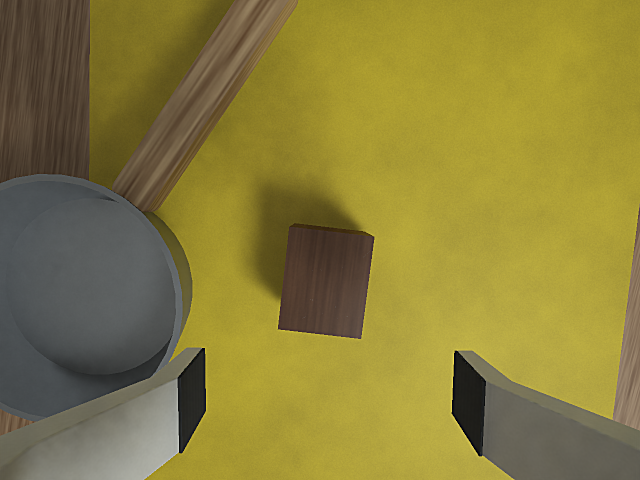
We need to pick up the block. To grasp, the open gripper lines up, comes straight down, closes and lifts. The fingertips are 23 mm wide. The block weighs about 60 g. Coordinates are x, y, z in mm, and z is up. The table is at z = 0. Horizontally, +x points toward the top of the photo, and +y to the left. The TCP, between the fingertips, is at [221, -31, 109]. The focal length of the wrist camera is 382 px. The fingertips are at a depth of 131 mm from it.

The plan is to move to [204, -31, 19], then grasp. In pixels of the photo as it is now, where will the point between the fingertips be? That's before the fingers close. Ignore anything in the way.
[325, 338]

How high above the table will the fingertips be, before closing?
19 mm

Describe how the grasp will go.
A finger catches its edge, and pushes it aside.
